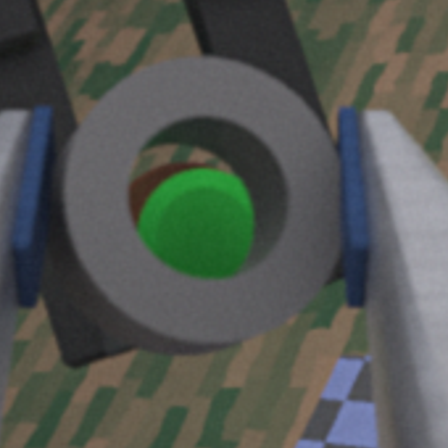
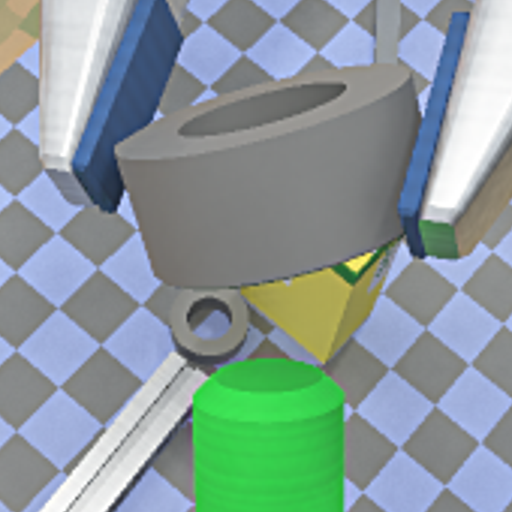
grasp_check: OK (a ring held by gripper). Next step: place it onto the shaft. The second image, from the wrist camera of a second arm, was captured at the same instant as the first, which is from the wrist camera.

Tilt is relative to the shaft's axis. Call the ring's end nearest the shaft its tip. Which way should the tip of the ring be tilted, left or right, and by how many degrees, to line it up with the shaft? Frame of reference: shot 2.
Left, 14.4 degrees
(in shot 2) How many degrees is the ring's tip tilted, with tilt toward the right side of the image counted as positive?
14.4°
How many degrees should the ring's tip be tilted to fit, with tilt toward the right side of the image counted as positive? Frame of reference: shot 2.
-14.4°
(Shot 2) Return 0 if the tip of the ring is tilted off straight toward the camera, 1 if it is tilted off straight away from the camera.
1
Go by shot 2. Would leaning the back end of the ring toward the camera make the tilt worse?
Yes
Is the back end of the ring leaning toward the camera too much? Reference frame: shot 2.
Yes
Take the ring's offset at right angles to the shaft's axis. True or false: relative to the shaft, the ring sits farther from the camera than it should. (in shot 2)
False
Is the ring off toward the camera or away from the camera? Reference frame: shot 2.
toward the camera
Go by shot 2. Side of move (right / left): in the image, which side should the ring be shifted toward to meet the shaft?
Left
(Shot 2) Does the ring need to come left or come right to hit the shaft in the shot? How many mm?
Left, 2.5 mm
